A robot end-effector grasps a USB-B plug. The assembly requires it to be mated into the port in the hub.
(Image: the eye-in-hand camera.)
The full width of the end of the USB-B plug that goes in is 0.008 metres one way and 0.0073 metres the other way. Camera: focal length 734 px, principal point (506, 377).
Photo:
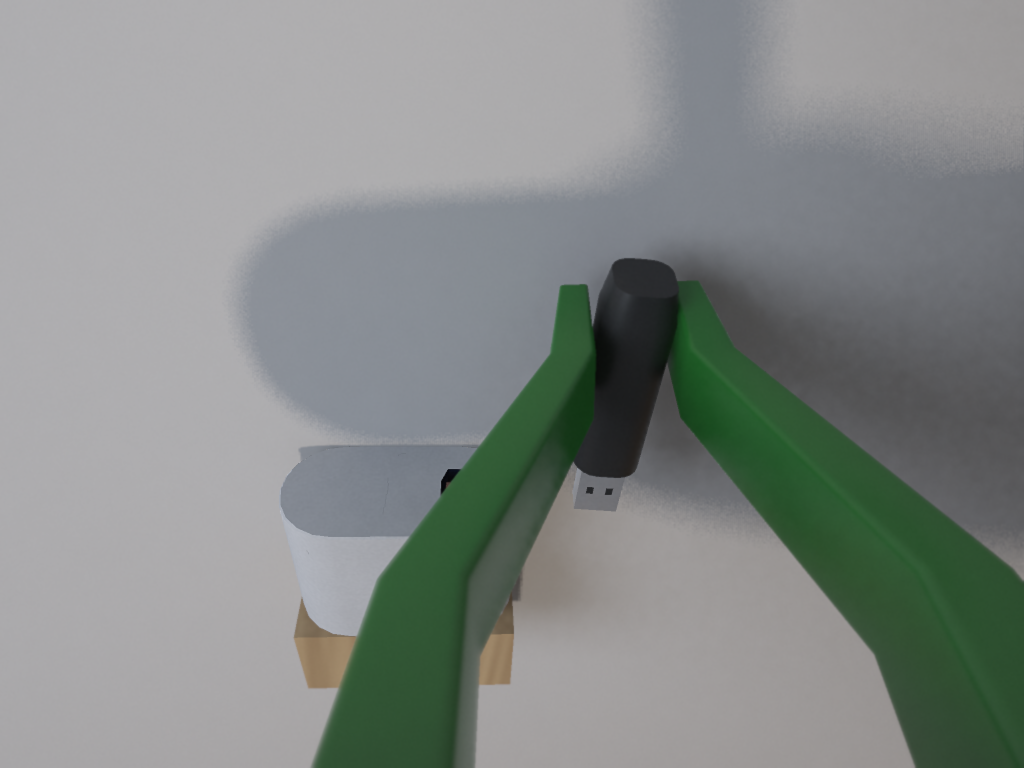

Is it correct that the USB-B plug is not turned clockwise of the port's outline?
No
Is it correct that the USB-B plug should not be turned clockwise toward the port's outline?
Yes
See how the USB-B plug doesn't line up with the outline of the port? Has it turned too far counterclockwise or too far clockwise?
clockwise
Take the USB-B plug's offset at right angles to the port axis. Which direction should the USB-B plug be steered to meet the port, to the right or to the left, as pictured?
It should be steered to the left.
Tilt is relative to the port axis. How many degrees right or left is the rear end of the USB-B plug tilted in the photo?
2° right.
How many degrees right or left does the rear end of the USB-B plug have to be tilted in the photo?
2° left.
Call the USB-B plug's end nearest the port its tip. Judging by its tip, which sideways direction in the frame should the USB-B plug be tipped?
Right
